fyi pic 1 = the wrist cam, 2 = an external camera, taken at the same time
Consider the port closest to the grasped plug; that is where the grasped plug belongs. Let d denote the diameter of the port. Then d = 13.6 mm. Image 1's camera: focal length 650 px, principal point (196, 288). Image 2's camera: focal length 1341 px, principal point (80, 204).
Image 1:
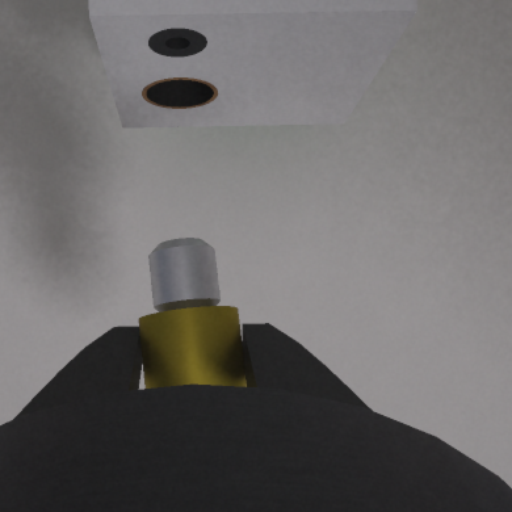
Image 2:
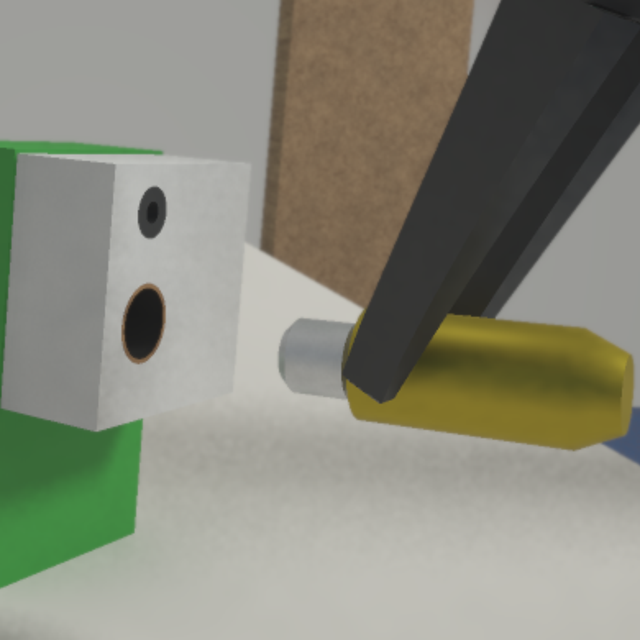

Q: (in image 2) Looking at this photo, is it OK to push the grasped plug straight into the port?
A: Not yet. Tilt the grasped plug's tail end 3.5 degrees toward the bottom of the picture and 4.4 degrees to the near side, pivoting on its tip. Move the grasped plug 0.6 mm toward the top of the picture. Then slide it straight in.
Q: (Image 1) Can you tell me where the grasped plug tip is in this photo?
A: (180, 243)
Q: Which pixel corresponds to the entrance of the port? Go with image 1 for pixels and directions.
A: (180, 94)
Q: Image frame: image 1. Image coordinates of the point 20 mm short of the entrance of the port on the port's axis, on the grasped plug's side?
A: (182, 191)
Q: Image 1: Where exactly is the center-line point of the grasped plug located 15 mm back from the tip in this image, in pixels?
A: (188, 319)
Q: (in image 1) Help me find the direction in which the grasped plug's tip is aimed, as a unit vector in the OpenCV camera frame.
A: [-0.11, -0.98, 0.15]
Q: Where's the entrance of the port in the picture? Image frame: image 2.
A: (144, 323)
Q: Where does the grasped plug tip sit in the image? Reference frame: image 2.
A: (287, 353)
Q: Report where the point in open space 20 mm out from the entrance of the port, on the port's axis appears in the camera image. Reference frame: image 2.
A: (237, 340)
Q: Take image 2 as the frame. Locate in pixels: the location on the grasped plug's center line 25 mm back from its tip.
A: (429, 371)
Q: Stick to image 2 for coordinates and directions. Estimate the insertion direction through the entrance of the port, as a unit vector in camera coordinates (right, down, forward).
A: [-0.81, -0.10, 0.57]
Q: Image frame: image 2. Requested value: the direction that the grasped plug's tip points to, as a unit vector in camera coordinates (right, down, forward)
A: [-0.86, -0.06, 0.50]
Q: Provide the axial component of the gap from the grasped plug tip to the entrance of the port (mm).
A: 30.3
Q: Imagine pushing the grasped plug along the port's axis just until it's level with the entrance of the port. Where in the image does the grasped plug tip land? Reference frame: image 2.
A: (142, 326)
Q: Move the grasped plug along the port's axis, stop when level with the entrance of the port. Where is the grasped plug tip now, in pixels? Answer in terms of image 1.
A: (177, 95)
